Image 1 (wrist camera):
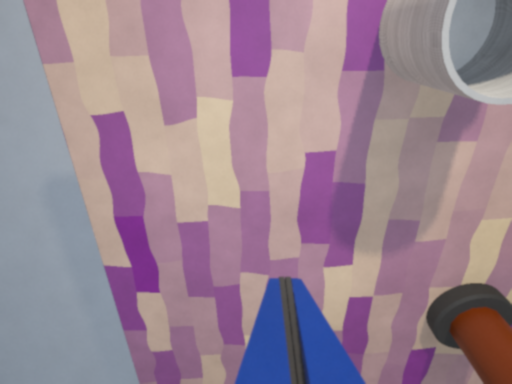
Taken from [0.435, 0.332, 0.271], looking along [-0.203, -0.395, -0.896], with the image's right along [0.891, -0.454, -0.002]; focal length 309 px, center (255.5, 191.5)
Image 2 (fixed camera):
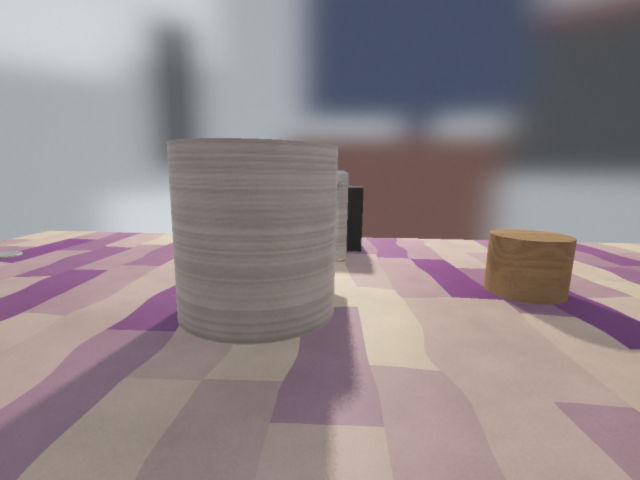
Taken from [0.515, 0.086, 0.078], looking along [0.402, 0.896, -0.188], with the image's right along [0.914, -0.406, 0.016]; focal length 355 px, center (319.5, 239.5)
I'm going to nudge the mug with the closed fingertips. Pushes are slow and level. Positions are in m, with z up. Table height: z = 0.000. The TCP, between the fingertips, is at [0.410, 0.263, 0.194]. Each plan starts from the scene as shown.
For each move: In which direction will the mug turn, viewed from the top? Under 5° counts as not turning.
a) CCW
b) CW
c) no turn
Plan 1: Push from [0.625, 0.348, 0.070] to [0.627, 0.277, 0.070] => b
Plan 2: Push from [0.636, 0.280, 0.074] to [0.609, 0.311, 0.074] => a
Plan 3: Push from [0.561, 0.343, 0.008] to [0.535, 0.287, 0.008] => a
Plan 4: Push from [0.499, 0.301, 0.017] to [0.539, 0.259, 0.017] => a
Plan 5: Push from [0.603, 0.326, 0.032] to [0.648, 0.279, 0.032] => b
